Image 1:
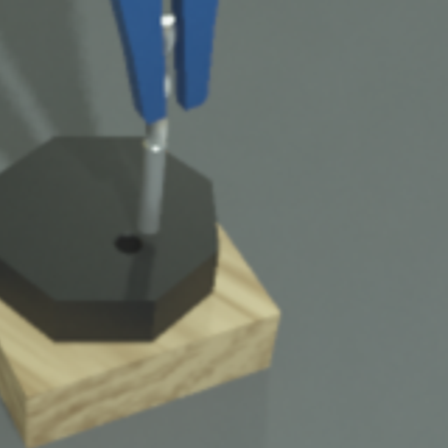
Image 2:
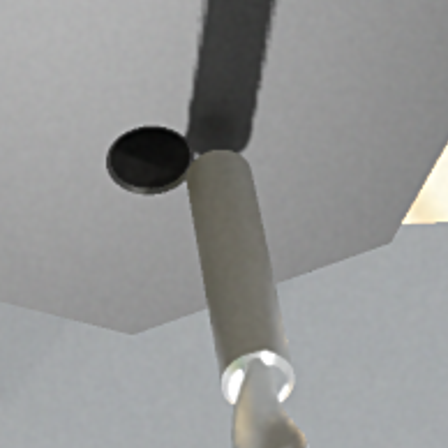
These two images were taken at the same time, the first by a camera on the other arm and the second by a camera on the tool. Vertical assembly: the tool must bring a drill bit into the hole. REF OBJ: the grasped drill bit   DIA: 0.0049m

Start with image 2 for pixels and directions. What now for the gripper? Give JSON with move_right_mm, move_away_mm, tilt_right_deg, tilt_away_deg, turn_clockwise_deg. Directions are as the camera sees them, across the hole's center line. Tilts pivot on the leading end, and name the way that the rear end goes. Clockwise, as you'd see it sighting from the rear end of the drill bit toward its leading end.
{"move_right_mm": -4.9, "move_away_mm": 0.1, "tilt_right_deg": -3, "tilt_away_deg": 5, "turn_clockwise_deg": 0}
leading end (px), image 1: (148, 228)
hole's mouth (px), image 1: (128, 243)
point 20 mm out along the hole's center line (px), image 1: (133, 180)
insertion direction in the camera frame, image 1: [0.00, 0.70, 0.71]
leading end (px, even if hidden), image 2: (218, 173)
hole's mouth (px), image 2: (150, 160)
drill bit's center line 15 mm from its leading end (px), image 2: (241, 296)
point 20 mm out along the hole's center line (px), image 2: (163, 346)
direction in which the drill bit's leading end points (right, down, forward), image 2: [-0.13, -0.51, 0.85]
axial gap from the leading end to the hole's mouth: 2.4 mm
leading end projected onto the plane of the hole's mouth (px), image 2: (216, 153)
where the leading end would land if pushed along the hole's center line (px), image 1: (147, 236)
